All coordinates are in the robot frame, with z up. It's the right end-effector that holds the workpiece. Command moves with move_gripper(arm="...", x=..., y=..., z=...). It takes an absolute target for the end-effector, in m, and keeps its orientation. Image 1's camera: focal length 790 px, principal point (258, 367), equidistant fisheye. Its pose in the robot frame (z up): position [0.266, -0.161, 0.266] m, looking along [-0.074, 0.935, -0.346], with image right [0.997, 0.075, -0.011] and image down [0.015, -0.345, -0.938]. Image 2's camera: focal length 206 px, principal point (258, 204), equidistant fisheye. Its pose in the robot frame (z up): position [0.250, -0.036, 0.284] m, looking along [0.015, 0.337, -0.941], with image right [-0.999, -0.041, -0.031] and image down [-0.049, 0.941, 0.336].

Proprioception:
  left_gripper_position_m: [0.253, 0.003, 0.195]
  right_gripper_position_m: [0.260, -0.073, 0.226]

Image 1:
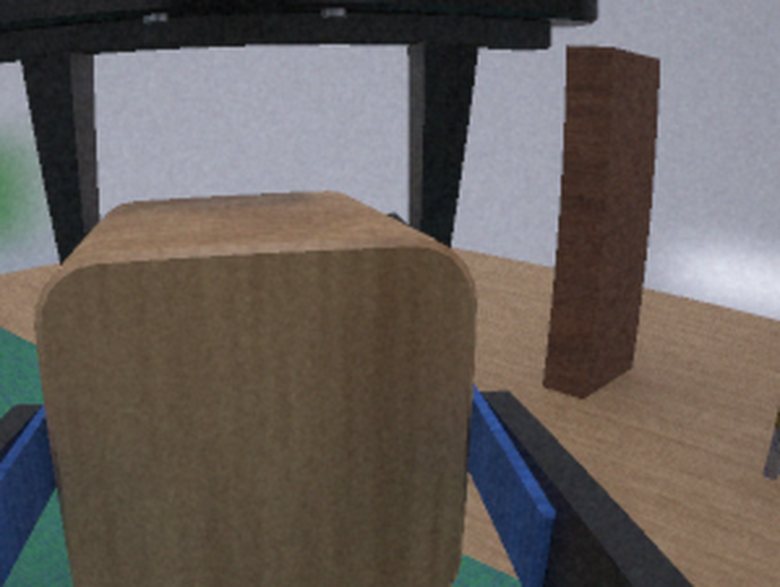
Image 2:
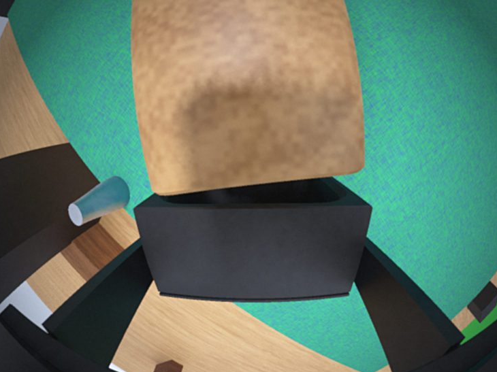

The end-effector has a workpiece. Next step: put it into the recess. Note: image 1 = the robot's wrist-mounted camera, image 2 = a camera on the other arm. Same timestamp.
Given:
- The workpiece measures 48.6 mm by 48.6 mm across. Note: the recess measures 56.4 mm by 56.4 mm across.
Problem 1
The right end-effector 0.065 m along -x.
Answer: move_gripper(arm="right", x=0.195, y=-0.073, z=0.226)
